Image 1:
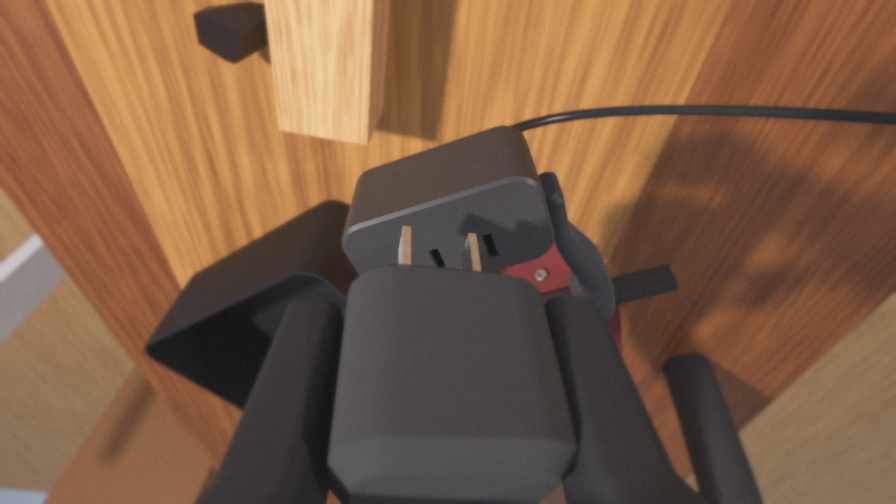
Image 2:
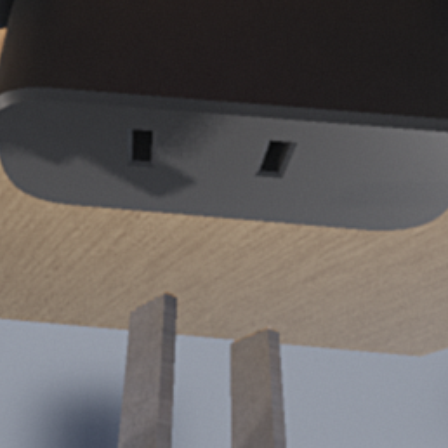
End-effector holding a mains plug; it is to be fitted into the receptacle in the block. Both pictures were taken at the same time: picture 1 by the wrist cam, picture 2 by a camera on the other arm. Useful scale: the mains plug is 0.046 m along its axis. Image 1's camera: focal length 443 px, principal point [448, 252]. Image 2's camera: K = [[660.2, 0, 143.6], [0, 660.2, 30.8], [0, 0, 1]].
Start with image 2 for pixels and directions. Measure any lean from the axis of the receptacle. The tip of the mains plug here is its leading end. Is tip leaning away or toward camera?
away
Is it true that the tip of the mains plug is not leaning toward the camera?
Yes
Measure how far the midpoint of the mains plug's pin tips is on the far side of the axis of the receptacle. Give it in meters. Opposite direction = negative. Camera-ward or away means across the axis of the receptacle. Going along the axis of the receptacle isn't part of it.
0.015
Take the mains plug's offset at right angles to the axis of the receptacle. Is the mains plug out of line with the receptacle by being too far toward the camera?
No
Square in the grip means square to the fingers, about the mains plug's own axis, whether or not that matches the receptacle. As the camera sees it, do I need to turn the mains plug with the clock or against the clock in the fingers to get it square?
against
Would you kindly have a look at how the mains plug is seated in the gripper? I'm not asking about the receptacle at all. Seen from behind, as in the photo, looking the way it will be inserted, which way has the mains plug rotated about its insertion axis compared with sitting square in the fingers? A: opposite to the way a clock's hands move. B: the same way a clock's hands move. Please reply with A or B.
B
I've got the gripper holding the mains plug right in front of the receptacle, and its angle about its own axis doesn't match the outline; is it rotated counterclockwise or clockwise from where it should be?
It's rotated 31.0° clockwise from where it should be.
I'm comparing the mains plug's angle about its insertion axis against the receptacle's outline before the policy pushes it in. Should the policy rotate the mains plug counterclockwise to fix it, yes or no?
Yes.
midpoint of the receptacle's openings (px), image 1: [463, 253]
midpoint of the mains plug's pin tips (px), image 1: [436, 239]
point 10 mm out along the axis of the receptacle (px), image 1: [466, 284]
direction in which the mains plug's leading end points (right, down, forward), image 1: [-0.06, -0.73, 0.68]
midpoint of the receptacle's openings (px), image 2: [208, 154]
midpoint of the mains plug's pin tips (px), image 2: [205, 318]
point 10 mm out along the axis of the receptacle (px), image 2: [205, 259]
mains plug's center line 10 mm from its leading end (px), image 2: [204, 429]
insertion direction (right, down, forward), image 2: [0.08, -0.79, 0.60]
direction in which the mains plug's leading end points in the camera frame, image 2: [0.08, -0.72, 0.69]
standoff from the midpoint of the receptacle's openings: 0.011 m
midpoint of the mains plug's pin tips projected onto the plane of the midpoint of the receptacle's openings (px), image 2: [207, 214]
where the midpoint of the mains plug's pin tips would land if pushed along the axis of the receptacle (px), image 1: [436, 207]
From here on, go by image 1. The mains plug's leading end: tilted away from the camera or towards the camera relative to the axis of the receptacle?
towards
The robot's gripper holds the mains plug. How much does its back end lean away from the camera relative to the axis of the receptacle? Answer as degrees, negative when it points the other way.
6.5
